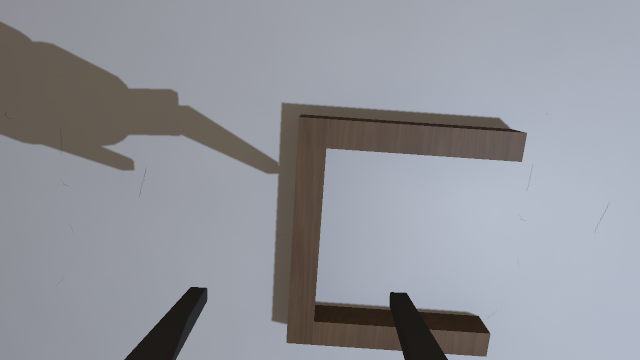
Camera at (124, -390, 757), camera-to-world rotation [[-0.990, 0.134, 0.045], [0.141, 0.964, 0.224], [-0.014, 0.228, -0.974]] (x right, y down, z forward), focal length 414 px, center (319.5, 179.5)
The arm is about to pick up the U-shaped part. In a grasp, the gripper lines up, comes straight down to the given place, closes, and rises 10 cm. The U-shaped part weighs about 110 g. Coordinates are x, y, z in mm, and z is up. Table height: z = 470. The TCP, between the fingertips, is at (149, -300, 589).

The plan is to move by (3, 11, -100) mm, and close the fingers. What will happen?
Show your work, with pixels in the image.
Open fingertips: (246, 236) and (364, 239)
Their height above the table: 20 mm
Way in: clear.
The fingers overlap it by 3 mm from their tips.
Width at the pads: 18 mm
Once gripped, the pads press on it head-on.
Weight: about 110 g
Center of mass: (369, 236), 45 mm horizontally from the middle of where it's gripped
The pads can hold that.
Answer: It's held firmly, and lifts cleanly.

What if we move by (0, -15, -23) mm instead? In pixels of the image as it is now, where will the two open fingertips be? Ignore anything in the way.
(214, 242) and (379, 246)

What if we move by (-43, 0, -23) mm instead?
(305, 259) and (469, 263)

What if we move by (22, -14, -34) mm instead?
(177, 241) and (333, 245)

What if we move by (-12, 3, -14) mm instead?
(241, 281) and (411, 285)

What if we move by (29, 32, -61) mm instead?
(199, 297) and (332, 301)

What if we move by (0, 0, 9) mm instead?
(201, 304) and (392, 309)

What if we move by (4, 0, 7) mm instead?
(192, 303) and (381, 308)

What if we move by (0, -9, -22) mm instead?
(216, 255) and (380, 259)
